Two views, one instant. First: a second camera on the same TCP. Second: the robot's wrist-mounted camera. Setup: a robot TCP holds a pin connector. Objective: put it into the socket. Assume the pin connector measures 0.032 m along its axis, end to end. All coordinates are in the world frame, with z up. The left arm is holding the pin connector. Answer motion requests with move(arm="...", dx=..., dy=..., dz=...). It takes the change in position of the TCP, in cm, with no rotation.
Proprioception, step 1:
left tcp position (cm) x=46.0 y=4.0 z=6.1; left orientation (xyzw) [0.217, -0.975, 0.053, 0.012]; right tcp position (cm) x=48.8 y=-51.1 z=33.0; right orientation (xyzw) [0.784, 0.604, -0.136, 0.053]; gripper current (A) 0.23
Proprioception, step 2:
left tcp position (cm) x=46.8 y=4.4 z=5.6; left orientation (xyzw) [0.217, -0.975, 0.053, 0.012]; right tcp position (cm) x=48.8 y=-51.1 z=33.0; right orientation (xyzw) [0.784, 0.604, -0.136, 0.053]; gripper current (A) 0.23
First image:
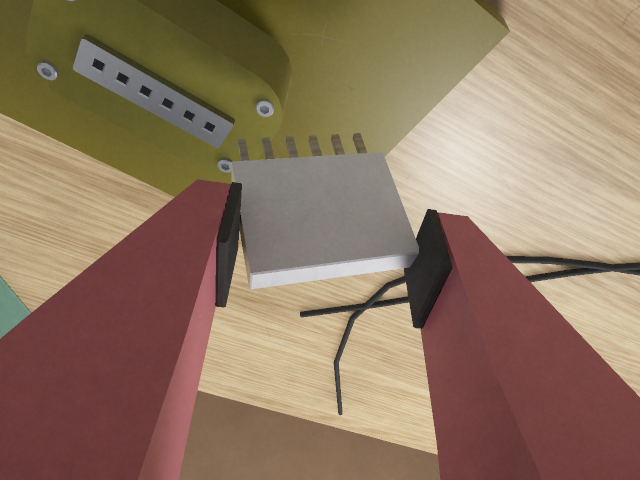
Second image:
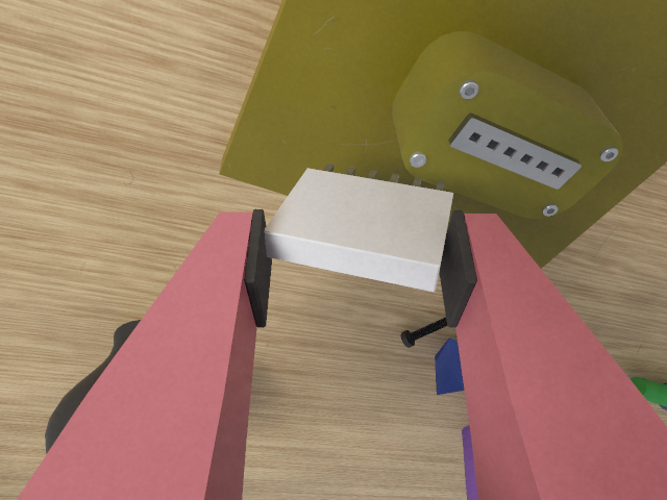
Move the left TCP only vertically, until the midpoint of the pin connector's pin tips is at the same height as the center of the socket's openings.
move(arm="left", dx=0.0, dy=0.0, dz=-0.6)
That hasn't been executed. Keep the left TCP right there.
move(arm="left", dx=0.0, dy=0.0, dz=0.0)
